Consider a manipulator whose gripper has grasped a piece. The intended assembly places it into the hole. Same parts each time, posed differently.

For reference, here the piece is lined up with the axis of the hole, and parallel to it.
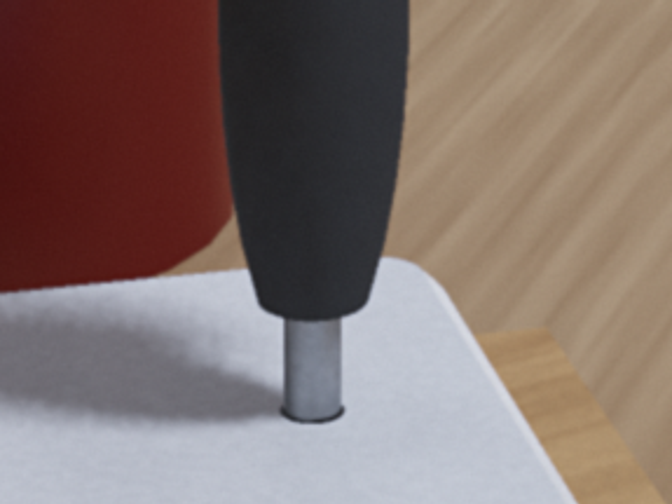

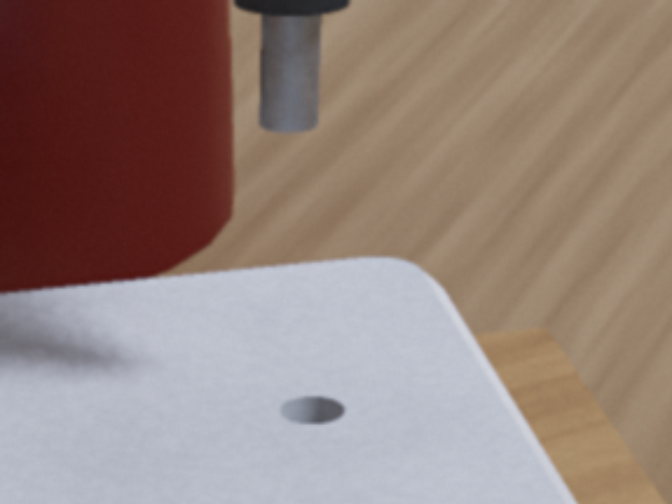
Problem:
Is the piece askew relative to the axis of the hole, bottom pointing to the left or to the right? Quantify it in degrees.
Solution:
left, 1 degree

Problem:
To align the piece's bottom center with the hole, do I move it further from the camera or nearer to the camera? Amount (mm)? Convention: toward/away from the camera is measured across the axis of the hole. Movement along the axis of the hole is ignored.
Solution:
nearer, 3.6 mm
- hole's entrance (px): (312, 410)
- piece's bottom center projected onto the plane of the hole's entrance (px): (288, 385)
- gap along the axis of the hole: 17.3 mm

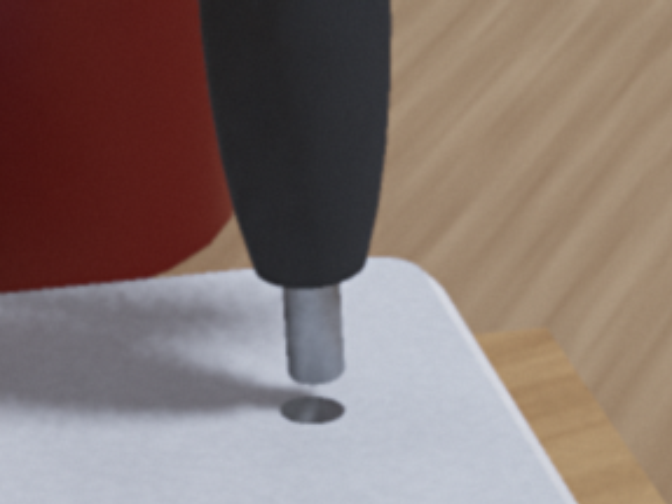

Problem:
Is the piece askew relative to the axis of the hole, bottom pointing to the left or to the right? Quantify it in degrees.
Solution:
right, 3 degrees

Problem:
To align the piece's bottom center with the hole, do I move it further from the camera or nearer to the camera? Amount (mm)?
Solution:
nearer, 1.1 mm
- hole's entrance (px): (312, 410)
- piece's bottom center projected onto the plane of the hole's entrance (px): (316, 402)
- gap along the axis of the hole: 2.1 mm

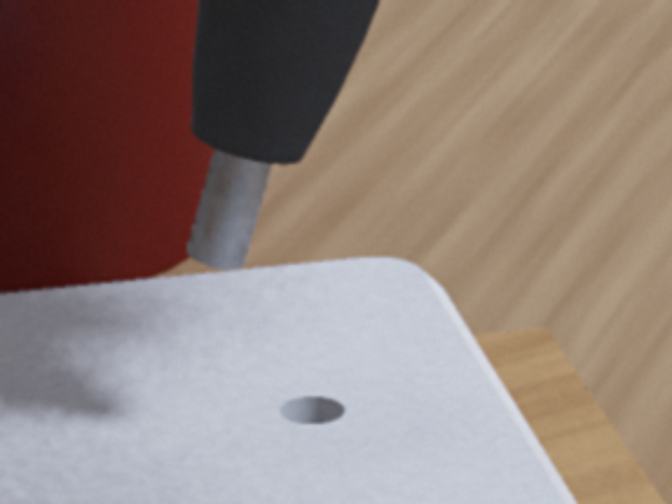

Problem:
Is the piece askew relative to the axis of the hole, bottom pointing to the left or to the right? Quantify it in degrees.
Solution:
left, 16 degrees

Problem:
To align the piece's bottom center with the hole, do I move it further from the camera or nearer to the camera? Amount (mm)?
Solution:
further, 1.7 mm
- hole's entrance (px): (312, 410)
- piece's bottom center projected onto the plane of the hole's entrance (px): (217, 423)
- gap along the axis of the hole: 11.0 mm

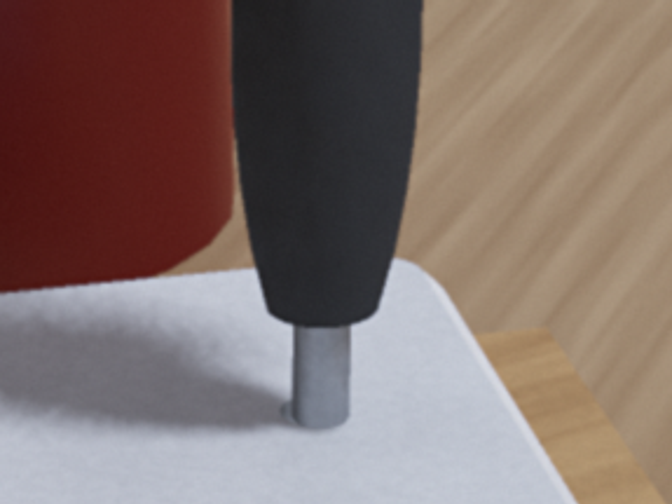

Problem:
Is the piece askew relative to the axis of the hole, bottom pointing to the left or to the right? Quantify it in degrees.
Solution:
left, 1 degree

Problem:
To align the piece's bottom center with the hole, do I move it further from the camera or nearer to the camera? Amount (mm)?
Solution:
further, 1.4 mm
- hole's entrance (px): (312, 410)
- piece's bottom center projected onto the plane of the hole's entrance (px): (320, 419)
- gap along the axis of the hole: 0.2 mm

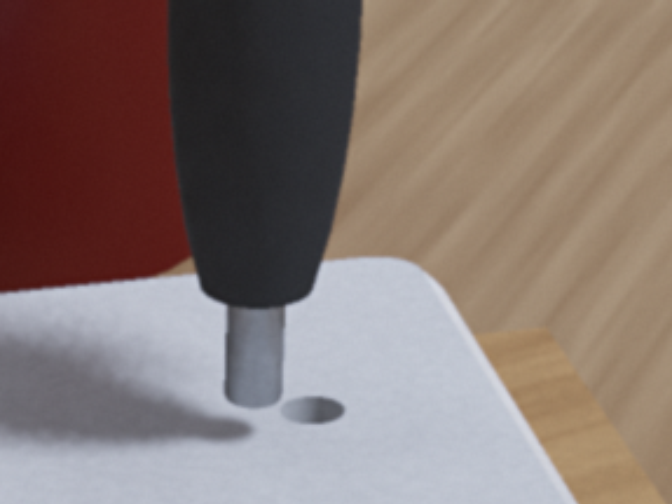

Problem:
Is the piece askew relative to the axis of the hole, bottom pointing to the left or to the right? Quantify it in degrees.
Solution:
left, 2 degrees

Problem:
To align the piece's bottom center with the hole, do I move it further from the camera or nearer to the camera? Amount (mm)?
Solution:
further, 3.2 mm
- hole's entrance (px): (312, 410)
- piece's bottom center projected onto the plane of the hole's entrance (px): (253, 433)
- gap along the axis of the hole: 2.5 mm

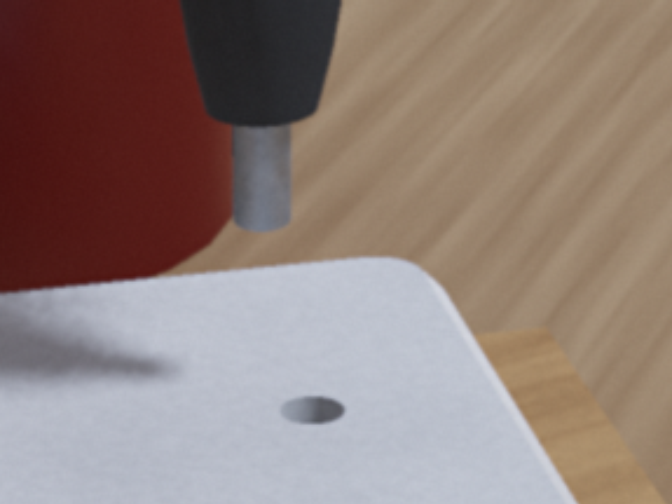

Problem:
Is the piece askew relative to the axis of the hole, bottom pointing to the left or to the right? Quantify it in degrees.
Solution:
0 degrees

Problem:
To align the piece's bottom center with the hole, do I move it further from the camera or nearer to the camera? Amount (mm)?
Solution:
nearer, 3.9 mm
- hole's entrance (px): (312, 410)
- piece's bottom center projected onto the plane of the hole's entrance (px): (263, 383)
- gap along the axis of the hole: 11.0 mm
